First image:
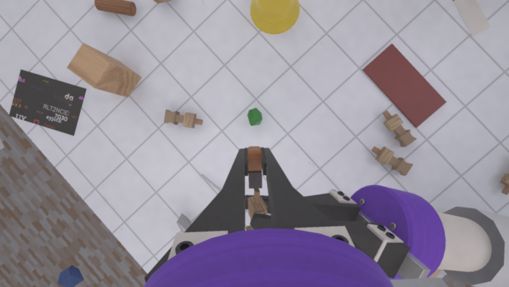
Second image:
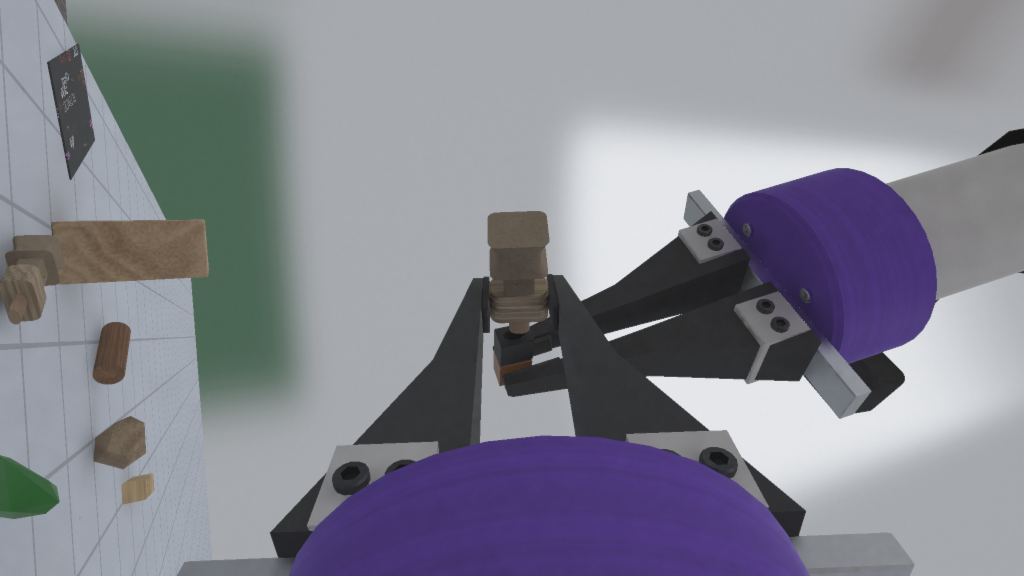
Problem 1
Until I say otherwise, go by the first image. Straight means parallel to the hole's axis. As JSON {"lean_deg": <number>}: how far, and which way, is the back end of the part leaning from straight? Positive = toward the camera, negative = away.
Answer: {"lean_deg": -3}
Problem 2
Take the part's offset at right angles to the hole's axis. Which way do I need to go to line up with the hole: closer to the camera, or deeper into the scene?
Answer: Deeper into the scene.
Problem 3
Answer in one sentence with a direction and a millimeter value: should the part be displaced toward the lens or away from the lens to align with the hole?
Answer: It should be displaced 1.3 mm away from the lens.
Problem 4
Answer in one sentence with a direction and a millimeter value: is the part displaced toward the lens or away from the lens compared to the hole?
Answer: It is displaced 1.3 mm toward the lens.
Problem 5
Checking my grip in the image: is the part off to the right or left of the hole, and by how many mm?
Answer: Right, 0.9 mm
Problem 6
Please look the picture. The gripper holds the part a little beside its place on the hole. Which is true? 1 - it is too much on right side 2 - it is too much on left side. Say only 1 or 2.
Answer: 1
